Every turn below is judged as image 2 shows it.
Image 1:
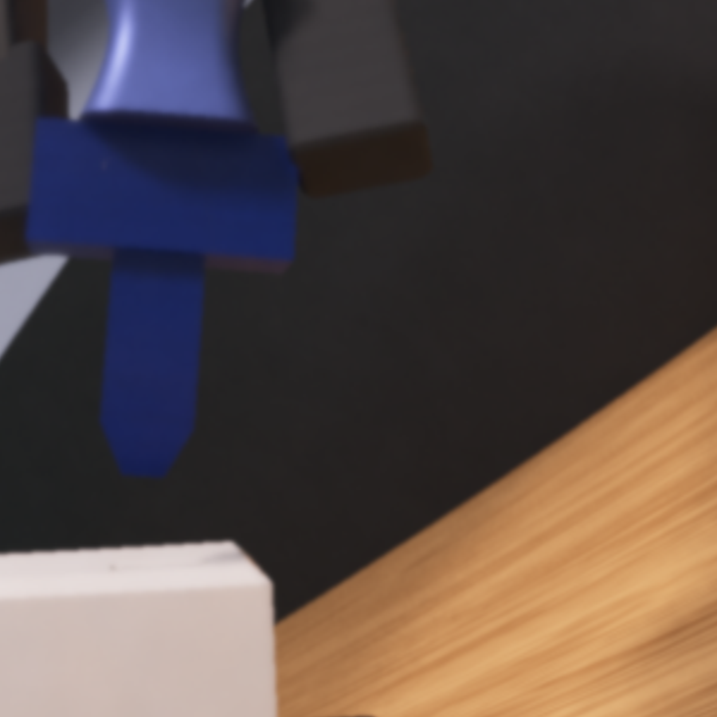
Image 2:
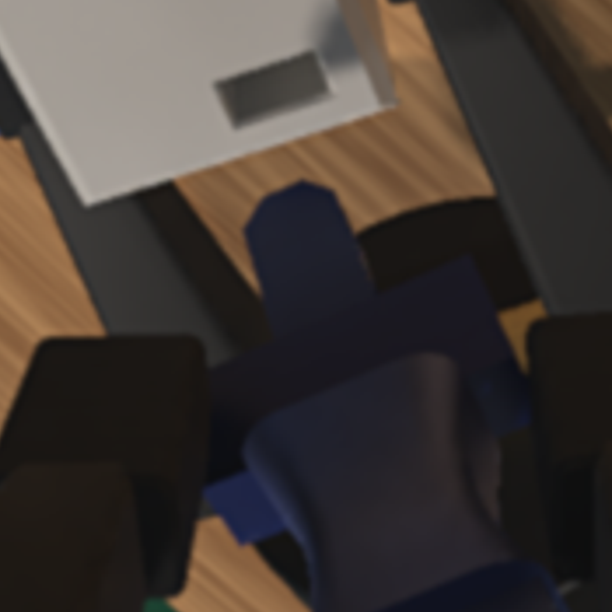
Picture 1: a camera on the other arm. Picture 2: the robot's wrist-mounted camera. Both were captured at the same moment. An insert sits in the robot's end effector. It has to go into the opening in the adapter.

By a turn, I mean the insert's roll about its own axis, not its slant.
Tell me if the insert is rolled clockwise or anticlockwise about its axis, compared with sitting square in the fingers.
Anticlockwise
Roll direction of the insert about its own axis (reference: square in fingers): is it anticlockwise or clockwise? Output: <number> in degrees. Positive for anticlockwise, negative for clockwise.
17
